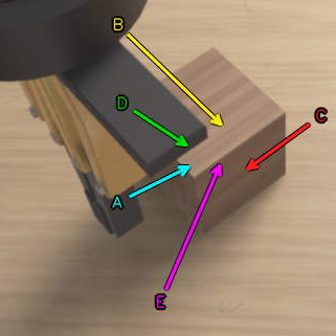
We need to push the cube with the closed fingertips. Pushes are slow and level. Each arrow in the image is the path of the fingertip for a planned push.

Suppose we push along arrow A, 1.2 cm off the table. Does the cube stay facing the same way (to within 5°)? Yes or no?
Yes
